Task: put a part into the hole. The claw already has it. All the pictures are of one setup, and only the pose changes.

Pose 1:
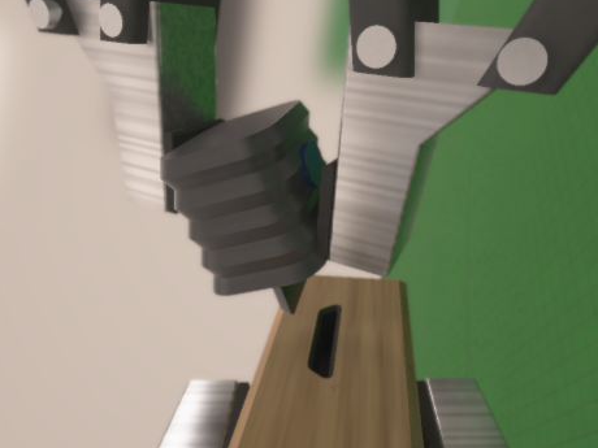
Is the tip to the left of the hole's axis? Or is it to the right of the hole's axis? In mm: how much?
left, 4.6 mm
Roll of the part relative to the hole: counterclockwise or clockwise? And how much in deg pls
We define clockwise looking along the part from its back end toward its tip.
clockwise, 3 deg
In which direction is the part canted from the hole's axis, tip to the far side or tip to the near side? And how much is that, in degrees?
near side, 2 deg
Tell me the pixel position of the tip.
[299, 284]
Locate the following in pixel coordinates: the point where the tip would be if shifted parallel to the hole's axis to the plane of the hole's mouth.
[300, 336]

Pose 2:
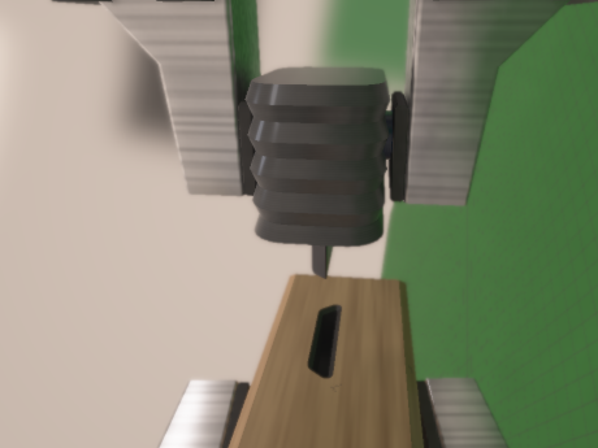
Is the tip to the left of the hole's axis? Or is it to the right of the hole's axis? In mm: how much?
0.0 mm
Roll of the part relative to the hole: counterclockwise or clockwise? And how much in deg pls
0 deg
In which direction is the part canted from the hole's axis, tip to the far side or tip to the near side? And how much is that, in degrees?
0 deg
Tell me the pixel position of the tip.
[325, 251]
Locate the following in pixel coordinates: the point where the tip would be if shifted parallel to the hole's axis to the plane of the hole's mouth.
[325, 336]

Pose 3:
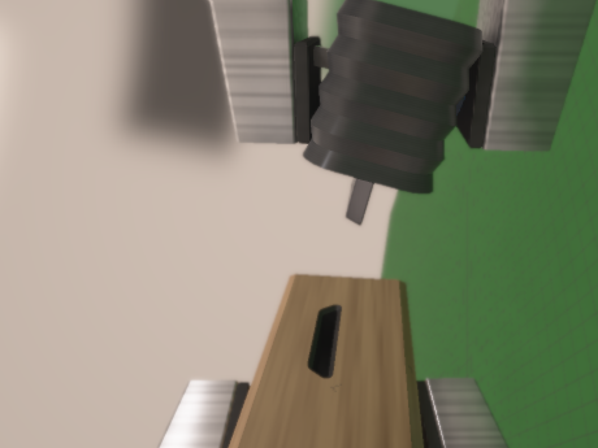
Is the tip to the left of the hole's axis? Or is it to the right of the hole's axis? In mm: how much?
right, 5.0 mm
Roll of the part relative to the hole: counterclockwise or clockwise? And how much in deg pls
0 deg
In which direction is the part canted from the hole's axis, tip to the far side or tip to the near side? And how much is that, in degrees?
near side, 2 deg
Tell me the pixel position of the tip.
[355, 203]
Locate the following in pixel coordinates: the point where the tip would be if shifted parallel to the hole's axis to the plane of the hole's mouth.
[352, 335]

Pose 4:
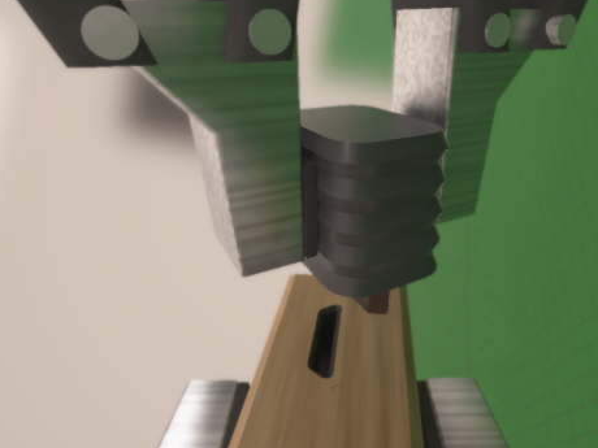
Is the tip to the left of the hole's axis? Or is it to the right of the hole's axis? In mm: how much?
right, 4.7 mm
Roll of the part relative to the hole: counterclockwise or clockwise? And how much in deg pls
counterclockwise, 35 deg
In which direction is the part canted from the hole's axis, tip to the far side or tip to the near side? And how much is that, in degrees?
0 deg
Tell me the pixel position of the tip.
[351, 288]
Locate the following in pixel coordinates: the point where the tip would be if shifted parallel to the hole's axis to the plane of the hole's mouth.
[350, 342]

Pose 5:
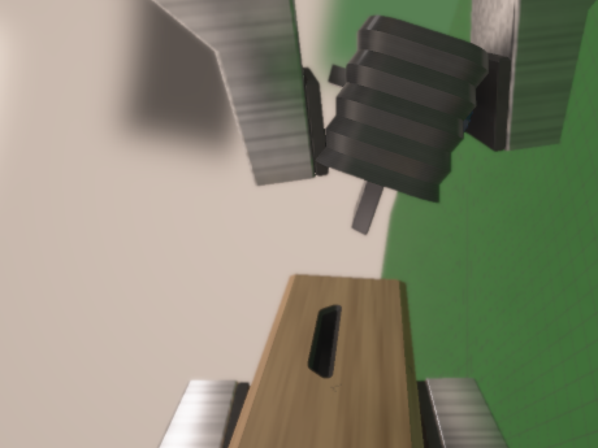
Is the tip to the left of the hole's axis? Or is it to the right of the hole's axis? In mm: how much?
right, 5.7 mm
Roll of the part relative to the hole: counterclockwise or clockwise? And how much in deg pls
clockwise, 1 deg
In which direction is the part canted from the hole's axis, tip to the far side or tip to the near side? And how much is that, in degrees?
near side, 12 deg
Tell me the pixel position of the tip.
[359, 221]
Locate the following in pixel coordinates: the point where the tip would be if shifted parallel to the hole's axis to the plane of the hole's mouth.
[356, 336]

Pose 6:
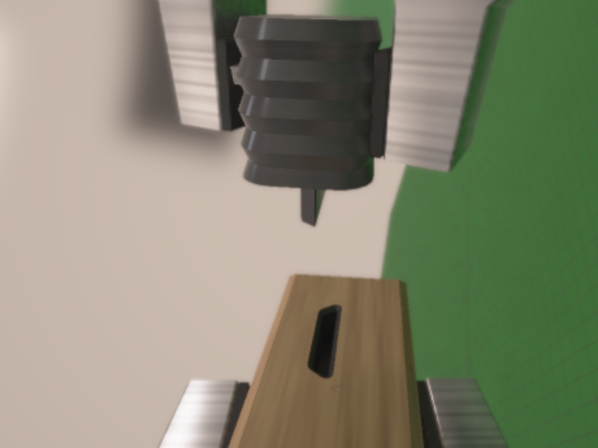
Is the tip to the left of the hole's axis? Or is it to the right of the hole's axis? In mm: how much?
left, 1.7 mm
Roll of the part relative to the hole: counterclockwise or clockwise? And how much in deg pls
0 deg
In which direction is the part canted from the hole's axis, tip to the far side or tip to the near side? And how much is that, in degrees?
far side, 2 deg
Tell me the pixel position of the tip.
[315, 202]
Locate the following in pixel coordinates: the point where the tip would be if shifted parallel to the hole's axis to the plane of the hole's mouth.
[316, 328]
